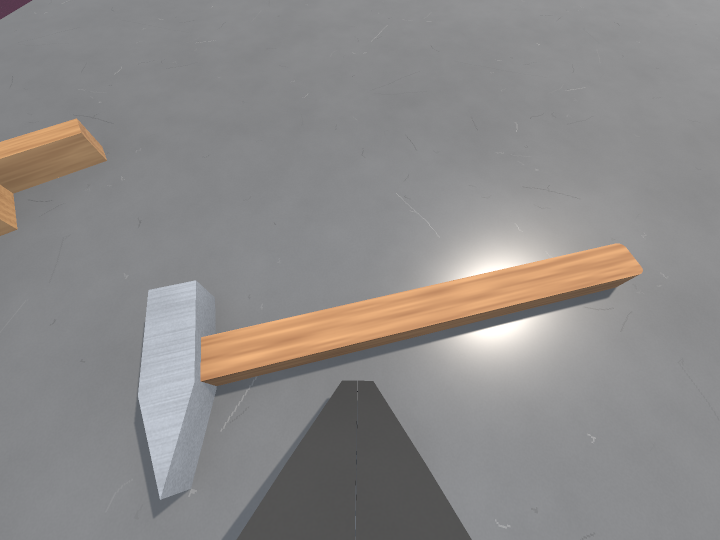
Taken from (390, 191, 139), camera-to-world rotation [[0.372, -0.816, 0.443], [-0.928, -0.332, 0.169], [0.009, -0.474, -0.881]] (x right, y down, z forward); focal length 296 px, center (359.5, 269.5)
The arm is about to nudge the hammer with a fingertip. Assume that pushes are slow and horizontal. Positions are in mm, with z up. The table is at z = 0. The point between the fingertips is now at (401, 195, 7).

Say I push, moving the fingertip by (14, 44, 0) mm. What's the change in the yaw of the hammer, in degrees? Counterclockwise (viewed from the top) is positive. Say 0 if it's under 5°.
27

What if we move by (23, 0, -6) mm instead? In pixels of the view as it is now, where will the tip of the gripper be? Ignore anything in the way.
(375, 347)

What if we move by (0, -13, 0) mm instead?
(386, 408)
